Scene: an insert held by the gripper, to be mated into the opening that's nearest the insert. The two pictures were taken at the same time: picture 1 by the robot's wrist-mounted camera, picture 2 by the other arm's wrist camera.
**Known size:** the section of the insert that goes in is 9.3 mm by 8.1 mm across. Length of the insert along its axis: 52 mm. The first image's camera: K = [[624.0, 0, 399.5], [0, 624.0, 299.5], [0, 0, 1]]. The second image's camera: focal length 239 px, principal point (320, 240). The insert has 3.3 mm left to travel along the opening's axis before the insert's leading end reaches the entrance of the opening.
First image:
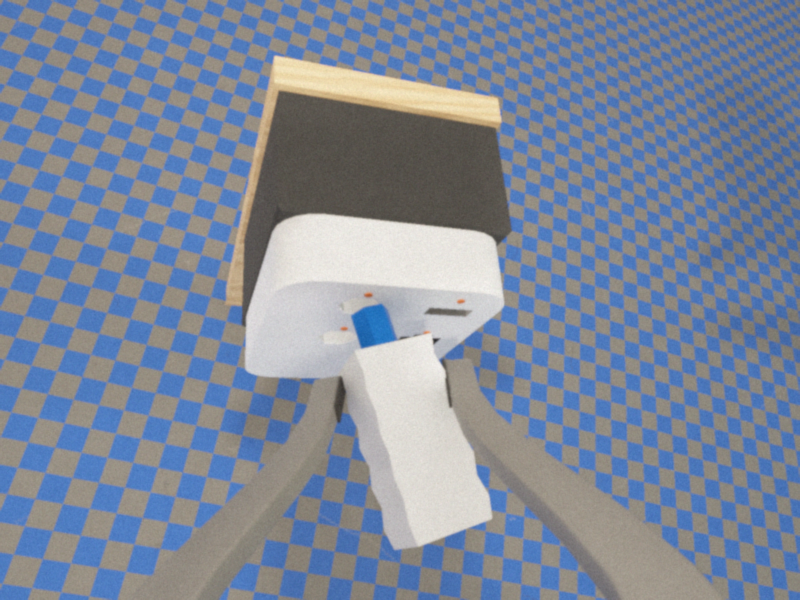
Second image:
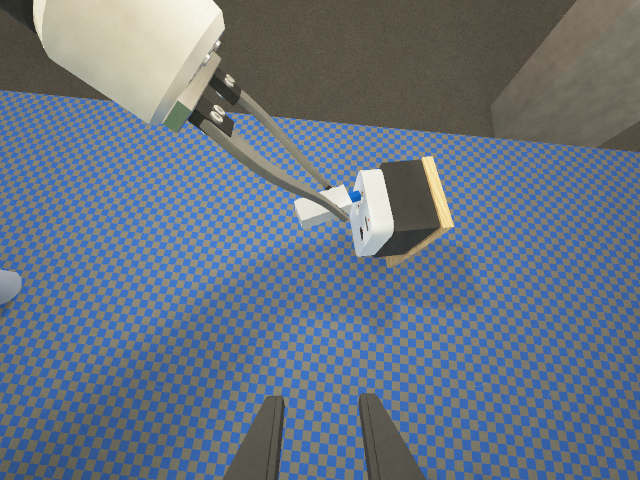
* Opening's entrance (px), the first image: (359, 306)
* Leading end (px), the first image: (368, 311)
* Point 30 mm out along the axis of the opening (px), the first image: (365, 429)
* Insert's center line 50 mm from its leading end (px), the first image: (439, 526)
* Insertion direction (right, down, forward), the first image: [-0.07, -0.92, 0.38]
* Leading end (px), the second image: (358, 195)
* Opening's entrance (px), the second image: (361, 197)
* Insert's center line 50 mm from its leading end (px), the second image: (300, 215)
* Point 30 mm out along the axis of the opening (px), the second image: (325, 200)
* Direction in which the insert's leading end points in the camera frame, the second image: [0.93, -0.33, 0.14]
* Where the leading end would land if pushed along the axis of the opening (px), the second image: (362, 194)
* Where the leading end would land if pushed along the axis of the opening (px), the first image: (368, 298)
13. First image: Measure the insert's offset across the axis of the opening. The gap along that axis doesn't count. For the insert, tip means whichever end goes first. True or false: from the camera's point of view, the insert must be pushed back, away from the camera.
True
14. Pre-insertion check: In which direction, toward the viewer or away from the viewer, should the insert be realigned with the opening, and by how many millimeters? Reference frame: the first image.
Away from the viewer, 4.9 mm
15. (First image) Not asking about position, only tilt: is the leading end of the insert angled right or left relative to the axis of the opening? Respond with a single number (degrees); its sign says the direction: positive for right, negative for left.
-14
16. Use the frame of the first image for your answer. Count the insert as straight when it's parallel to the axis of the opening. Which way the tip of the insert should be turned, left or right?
It should be turned to the right.
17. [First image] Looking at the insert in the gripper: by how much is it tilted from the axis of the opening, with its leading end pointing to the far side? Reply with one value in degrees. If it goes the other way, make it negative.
-4
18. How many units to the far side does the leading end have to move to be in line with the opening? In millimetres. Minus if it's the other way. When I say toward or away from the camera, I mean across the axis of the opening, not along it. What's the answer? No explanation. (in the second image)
+5.0
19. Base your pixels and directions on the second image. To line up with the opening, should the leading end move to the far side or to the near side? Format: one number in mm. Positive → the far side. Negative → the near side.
+5.0
